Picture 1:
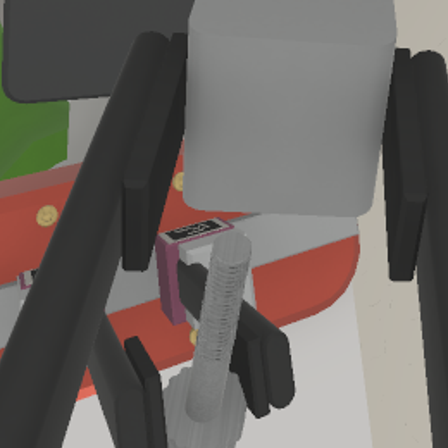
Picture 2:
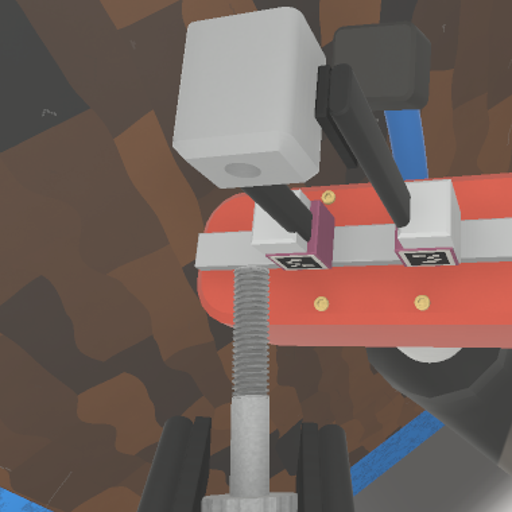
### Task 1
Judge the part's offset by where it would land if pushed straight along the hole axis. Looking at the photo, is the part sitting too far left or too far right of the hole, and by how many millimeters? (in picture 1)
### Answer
Too far left, 6.7 mm
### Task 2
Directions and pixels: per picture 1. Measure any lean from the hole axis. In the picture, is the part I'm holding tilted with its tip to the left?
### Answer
No
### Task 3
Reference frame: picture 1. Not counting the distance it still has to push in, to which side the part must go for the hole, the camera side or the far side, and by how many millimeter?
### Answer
To the camera side, 7.0 mm.
